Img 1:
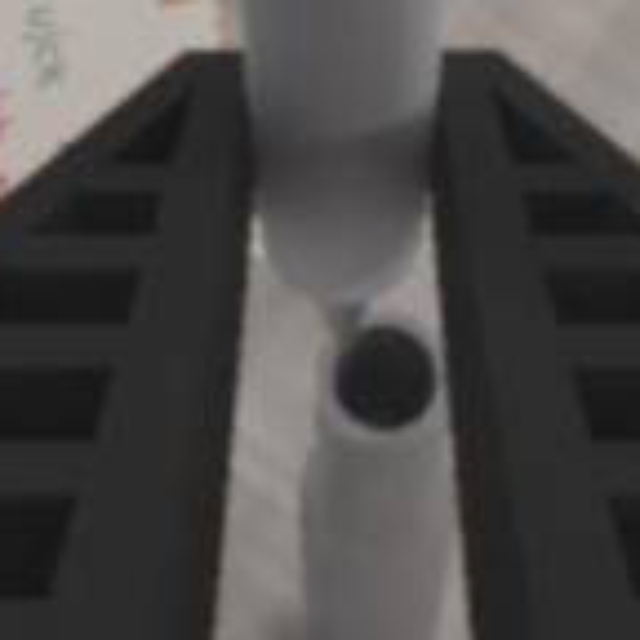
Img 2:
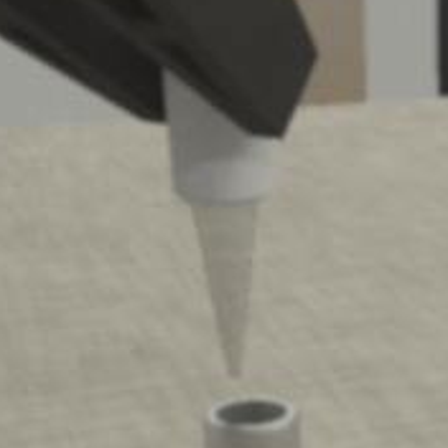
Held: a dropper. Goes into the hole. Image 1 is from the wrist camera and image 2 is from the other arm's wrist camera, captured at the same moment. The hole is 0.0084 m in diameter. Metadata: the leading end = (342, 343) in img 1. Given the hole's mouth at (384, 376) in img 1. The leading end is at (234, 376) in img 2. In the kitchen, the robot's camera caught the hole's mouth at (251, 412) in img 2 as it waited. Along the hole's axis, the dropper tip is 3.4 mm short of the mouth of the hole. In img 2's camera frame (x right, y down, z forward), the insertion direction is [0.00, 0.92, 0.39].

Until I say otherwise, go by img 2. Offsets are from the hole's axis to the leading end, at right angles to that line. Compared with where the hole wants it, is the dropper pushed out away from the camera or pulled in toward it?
Pushed out
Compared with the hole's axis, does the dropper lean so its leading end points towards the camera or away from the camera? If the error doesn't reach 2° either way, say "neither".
neither
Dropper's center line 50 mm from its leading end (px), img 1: (342, 15)
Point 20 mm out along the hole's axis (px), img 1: (389, 276)
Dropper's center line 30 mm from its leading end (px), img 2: (219, 118)
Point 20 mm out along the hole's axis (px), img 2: (241, 244)
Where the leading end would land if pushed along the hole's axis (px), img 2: (236, 403)
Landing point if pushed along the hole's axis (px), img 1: (342, 359)
